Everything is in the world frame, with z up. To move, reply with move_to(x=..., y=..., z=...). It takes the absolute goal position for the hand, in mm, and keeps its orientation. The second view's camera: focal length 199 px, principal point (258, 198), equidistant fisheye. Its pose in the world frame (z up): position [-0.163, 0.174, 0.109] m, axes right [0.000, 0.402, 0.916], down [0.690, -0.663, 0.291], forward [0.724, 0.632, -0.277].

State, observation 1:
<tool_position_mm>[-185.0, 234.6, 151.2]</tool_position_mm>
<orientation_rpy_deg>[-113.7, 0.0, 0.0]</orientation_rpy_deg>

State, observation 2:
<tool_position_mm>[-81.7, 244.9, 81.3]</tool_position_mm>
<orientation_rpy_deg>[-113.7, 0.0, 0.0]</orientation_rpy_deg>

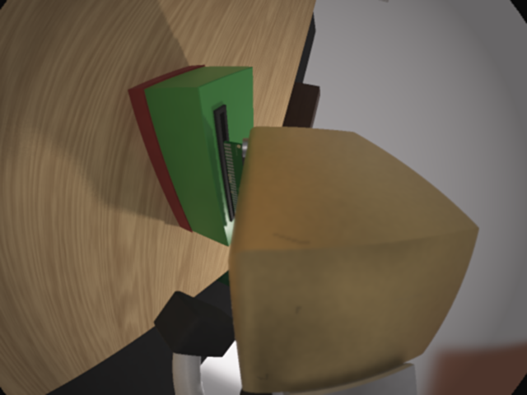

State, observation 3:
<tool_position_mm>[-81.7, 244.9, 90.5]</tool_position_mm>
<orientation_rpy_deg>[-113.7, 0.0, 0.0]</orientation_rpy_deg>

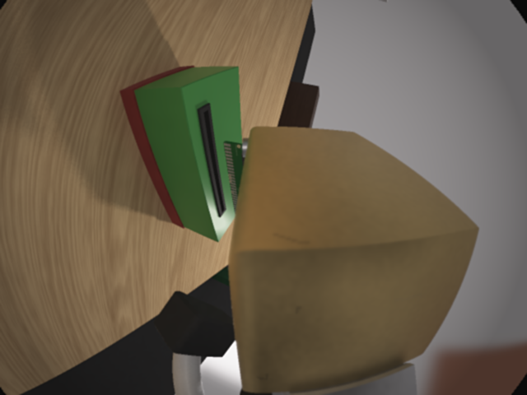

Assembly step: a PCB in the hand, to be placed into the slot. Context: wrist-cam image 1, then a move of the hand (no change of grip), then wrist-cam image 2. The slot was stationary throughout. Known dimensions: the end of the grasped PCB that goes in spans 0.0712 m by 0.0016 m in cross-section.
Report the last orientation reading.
[-113.7, 0.0, 0.0]

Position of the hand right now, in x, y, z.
[-81.7, 244.9, 90.5]
